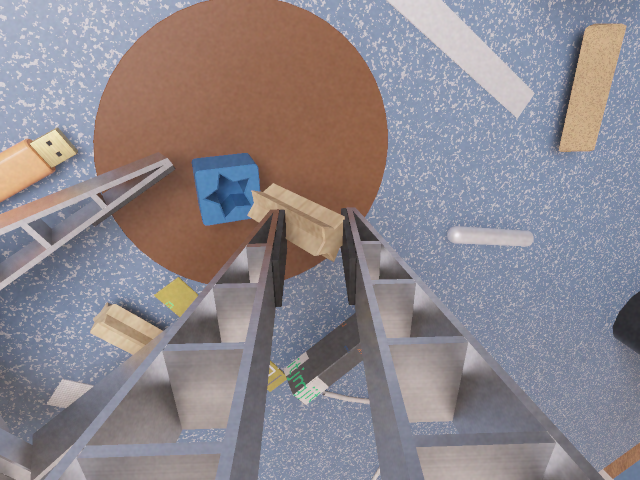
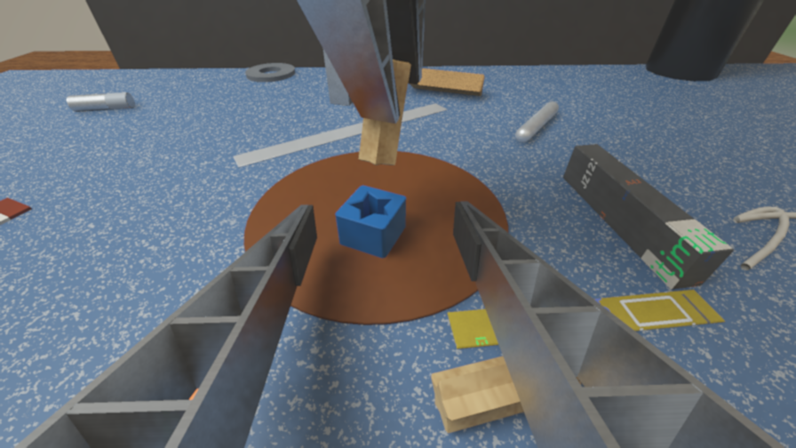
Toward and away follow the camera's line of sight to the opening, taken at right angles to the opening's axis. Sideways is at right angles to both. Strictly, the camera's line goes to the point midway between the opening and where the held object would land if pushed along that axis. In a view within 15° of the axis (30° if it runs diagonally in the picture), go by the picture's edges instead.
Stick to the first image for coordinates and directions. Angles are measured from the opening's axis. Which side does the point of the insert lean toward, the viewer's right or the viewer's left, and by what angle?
The viewer's left, 19°

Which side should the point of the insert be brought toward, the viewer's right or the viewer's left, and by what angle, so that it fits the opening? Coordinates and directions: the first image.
The viewer's right, 19°

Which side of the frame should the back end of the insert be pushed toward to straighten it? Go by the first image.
Left

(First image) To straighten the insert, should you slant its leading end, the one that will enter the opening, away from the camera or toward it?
away

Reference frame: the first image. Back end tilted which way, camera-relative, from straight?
Away from the camera.

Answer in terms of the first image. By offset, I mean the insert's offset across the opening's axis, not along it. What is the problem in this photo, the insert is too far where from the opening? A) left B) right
B

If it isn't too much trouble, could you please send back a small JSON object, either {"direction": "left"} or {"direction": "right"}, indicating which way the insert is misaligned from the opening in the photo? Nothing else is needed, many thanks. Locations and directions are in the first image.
{"direction": "right"}

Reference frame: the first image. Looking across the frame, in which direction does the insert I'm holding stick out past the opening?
To the right.

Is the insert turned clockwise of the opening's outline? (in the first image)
No.
